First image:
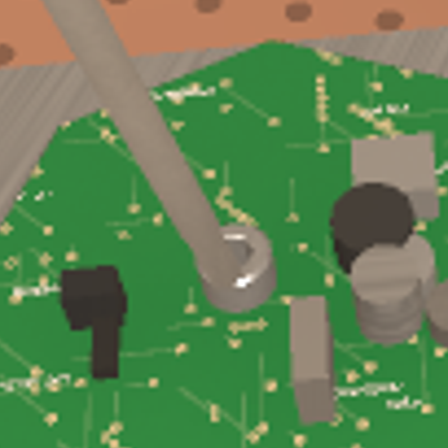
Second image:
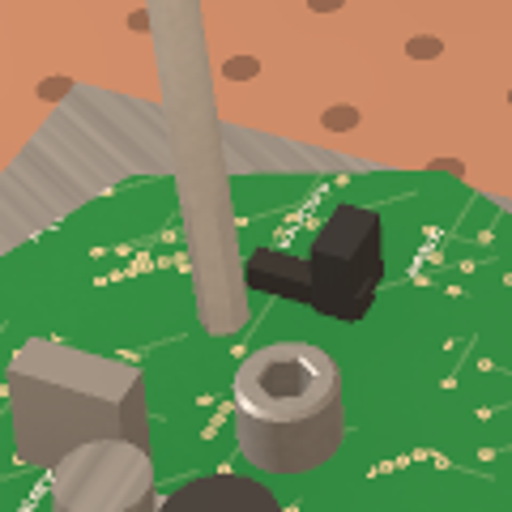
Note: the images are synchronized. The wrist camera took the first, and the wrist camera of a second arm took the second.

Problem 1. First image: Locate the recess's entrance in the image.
(232, 252)

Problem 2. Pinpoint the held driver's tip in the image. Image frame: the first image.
(226, 275)

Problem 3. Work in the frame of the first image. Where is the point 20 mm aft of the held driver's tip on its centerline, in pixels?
(169, 175)

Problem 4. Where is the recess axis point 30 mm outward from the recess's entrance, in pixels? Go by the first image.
(181, 52)

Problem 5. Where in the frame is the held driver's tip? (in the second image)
(225, 323)

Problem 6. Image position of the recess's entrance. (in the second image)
(286, 377)

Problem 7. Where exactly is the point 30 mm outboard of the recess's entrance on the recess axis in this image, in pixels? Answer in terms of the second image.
(258, 12)

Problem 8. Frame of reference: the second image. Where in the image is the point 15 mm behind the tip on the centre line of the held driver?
(193, 127)

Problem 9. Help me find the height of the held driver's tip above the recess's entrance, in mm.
3.0

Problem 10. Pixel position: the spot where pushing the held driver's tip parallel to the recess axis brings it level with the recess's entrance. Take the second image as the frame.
(228, 357)

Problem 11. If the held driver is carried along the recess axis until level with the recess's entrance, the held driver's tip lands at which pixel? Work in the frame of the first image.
(230, 292)

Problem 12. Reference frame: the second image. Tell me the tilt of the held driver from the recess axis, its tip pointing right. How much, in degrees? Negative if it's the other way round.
4

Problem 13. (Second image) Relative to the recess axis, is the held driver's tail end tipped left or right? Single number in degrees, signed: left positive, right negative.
4

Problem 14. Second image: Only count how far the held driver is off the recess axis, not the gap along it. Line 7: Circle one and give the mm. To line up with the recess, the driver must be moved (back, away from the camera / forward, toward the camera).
Forward, toward the camera, 2.4 mm

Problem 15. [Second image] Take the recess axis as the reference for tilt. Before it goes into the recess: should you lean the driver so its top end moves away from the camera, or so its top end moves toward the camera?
toward

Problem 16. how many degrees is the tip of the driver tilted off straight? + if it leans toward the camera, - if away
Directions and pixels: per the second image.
+8°

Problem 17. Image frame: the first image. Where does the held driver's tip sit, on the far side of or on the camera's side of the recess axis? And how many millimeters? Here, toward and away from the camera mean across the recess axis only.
4.3 mm to the camera's side

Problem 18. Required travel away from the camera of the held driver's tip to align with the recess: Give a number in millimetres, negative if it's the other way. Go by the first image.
4.3
